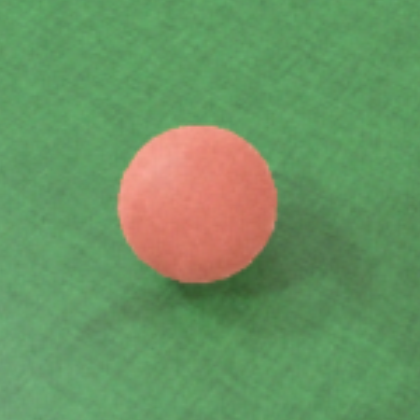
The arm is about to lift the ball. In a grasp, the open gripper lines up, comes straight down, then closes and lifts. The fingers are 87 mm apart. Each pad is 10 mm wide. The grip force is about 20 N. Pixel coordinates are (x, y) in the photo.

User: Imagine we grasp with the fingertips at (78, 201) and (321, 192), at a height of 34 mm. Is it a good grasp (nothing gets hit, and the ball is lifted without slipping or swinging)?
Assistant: Yes
